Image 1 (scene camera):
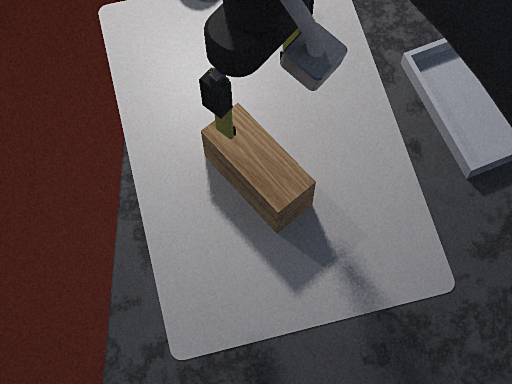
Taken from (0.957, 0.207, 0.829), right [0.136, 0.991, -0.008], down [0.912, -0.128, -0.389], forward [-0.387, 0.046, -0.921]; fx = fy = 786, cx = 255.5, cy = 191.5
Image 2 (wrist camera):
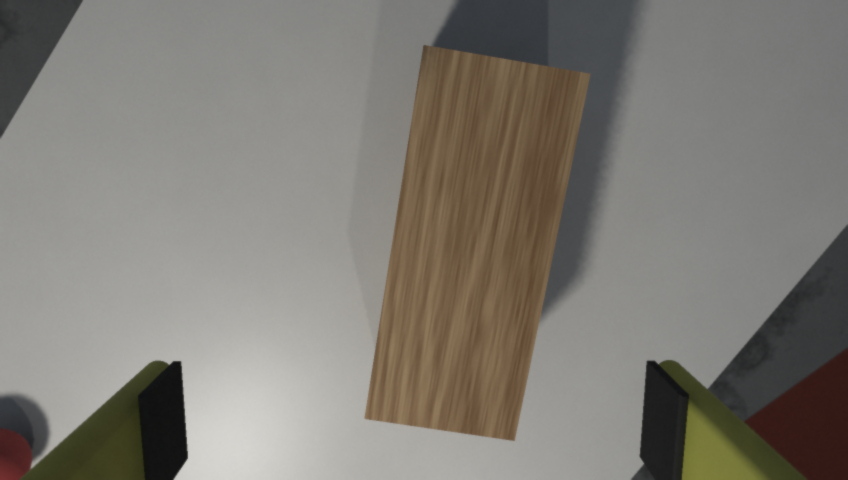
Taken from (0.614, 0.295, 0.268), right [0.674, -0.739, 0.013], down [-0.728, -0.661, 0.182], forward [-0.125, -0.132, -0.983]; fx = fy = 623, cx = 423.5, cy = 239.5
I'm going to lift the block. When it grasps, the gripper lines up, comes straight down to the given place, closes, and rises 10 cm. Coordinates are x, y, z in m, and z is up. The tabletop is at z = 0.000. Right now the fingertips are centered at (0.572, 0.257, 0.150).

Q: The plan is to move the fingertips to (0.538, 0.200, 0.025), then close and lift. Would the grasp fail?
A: Yes.

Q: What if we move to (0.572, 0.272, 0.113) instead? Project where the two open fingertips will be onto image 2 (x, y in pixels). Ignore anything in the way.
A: (193, 306) and (550, 306)

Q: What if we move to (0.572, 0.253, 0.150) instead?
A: (203, 423) and (657, 422)

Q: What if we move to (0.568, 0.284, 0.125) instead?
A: (125, 303) and (514, 304)

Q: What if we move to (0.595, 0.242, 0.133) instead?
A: (330, 346) and (733, 346)

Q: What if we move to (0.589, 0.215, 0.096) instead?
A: (404, 376) and (718, 375)

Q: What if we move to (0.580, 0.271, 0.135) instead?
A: (184, 312) and (600, 312)
